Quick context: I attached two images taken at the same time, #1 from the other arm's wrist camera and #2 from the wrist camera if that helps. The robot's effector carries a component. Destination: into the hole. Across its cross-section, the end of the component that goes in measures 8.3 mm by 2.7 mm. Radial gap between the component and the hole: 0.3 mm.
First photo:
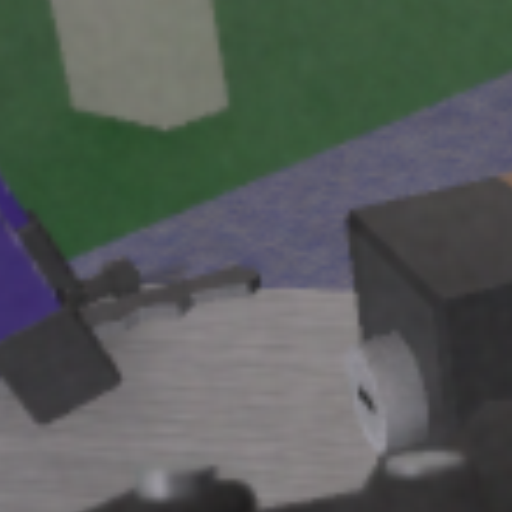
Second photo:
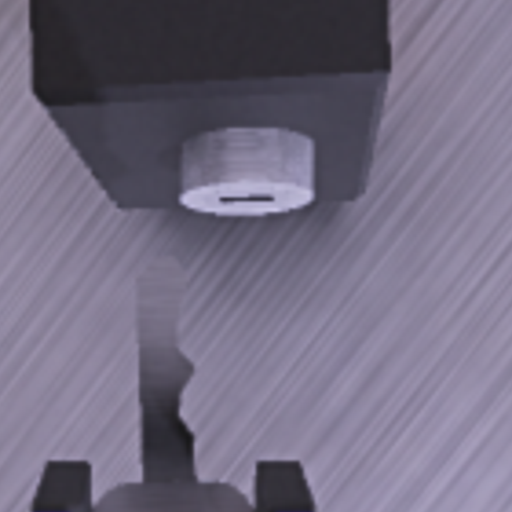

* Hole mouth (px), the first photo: (366, 399)
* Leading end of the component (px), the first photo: (258, 277)
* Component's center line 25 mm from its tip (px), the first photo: (121, 315)
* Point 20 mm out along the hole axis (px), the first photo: (263, 428)
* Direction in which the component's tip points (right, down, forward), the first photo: [0.86, -0.27, 0.42]
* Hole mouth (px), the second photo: (246, 198)
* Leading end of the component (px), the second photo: (164, 257)
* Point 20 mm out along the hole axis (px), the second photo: (248, 320)
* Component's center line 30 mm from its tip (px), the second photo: (171, 468)
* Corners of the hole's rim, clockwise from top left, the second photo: (219, 197), (273, 195), (273, 200), (220, 202)
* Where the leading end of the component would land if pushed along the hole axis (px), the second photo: (163, 158)
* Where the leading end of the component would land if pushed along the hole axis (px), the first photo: (332, 260)

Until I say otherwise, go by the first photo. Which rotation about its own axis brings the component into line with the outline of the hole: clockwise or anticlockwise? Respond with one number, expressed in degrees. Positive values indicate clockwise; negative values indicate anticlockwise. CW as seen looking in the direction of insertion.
-7

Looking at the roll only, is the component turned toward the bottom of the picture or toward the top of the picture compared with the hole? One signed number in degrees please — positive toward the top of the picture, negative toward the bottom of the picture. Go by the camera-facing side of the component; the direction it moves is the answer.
-7

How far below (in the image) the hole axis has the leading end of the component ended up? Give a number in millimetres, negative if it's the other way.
-27

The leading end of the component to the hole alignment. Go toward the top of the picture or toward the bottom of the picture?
Down

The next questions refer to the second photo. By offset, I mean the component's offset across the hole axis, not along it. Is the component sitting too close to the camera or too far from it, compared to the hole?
Too close
